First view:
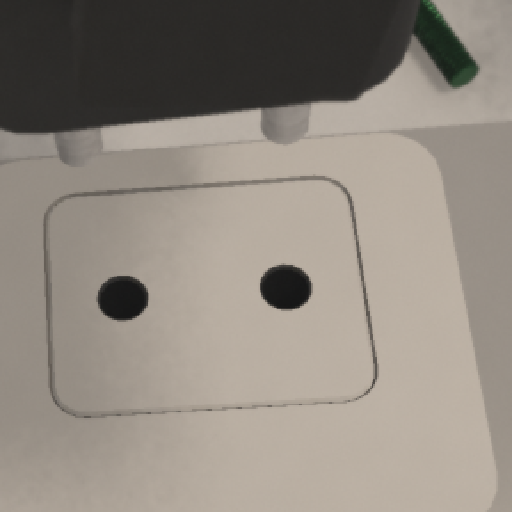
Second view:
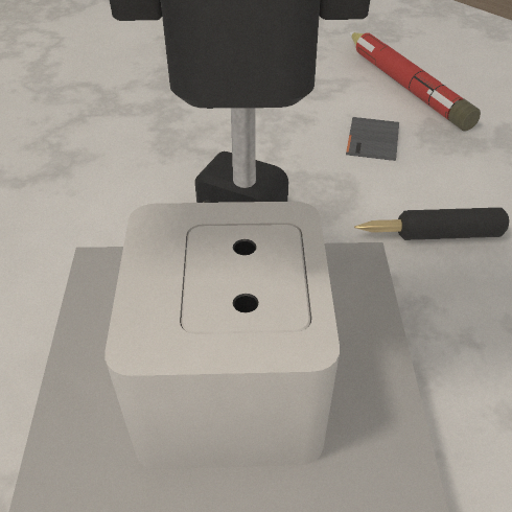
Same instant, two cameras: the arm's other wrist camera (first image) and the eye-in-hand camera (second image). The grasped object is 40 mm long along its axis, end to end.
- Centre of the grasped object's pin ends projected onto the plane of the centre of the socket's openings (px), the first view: (172, 292)
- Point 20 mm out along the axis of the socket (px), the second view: (243, 208)
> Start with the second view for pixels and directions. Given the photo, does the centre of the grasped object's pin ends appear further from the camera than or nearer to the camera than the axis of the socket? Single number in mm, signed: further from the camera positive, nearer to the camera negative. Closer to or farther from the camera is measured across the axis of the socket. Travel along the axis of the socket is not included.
+4
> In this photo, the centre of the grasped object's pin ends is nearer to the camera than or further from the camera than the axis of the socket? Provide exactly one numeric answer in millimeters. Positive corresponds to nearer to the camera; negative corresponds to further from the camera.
-4
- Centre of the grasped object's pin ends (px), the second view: (244, 157)
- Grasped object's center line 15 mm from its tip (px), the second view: (242, 87)
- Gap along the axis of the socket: 30 mm
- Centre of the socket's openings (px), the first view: (203, 292)
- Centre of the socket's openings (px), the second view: (245, 273)
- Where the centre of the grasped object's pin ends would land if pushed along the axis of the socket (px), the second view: (246, 263)
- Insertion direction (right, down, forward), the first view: [0.09, 0.37, 0.92]
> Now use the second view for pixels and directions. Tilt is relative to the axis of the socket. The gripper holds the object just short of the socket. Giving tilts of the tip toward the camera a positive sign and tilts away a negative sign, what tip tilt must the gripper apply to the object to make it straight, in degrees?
-4°
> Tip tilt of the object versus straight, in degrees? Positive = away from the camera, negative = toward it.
-4°
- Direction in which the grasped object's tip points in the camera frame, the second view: [-0.01, 0.70, 0.71]
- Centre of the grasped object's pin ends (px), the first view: (181, 139)
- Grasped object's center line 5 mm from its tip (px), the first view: (179, 107)
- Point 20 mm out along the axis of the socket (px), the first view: (213, 199)
